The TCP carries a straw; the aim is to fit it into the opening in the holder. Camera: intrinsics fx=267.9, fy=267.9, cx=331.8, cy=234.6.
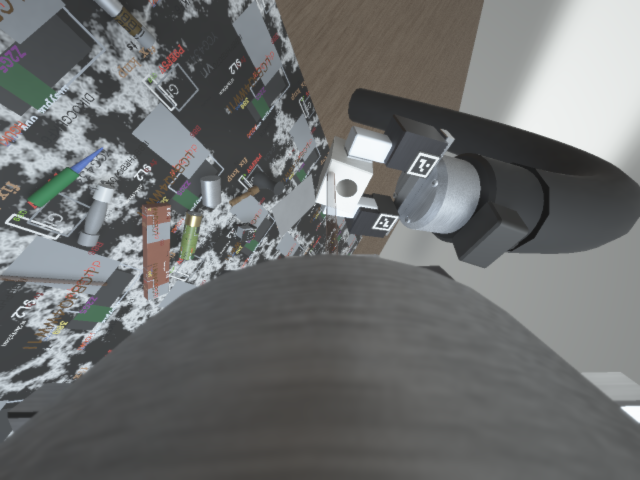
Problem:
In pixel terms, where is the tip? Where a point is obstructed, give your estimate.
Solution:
[330, 175]
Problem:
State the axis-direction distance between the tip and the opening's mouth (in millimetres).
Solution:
2.3
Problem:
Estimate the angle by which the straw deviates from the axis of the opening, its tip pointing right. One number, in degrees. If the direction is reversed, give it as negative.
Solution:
-4
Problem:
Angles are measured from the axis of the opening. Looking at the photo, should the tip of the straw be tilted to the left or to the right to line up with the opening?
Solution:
To the right.
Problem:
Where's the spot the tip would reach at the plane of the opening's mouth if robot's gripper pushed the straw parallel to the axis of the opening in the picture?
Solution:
[331, 173]
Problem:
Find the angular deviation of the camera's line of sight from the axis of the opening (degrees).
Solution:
33
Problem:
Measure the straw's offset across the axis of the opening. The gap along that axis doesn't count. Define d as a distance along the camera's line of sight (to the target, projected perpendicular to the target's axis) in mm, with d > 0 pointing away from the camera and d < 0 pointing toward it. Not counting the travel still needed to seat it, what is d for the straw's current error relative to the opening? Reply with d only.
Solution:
-9.6
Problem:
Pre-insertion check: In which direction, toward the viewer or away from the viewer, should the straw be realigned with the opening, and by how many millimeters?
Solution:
Away from the viewer, 9.6 mm
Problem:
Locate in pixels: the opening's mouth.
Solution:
[346, 188]
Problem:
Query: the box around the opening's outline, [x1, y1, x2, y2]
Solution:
[335, 179, 357, 197]
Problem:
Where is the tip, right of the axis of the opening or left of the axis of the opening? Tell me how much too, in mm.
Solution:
10.2 mm left
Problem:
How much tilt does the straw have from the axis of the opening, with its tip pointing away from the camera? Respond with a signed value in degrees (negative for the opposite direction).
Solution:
5
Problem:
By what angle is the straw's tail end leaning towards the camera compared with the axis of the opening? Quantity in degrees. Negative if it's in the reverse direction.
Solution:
5
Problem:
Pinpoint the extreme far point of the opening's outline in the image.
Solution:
[345, 197]
